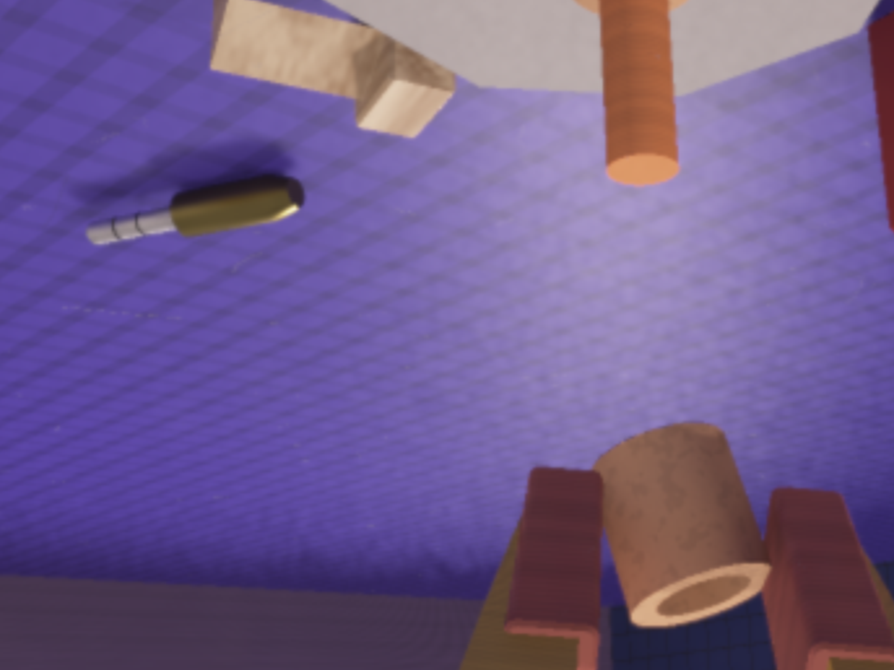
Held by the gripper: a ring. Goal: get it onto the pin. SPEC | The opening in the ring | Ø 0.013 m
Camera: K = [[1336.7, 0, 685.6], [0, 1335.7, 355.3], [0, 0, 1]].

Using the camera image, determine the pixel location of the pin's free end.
[642, 170]

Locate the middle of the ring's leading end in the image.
[657, 456]

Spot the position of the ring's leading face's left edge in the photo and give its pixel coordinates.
[588, 476]

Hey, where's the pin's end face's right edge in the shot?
[679, 168]

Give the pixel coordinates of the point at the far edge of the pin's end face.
[643, 185]

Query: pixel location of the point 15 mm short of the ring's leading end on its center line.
[690, 556]

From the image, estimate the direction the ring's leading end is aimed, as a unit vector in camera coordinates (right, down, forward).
[-0.30, -0.85, 0.44]

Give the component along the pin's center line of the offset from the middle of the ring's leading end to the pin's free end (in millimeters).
41

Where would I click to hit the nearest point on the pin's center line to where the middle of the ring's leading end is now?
[657, 450]

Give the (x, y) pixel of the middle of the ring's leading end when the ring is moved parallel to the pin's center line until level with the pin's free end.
[642, 179]

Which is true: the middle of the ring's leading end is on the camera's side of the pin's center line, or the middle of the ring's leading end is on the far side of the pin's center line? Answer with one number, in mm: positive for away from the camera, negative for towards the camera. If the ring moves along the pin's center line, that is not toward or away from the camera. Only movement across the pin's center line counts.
3

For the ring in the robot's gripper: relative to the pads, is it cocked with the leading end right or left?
Left

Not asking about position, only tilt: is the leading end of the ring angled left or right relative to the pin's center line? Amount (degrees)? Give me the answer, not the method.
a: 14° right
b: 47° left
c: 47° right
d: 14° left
d

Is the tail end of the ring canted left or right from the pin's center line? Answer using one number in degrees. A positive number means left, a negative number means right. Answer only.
-14

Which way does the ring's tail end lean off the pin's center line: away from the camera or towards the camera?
Towards
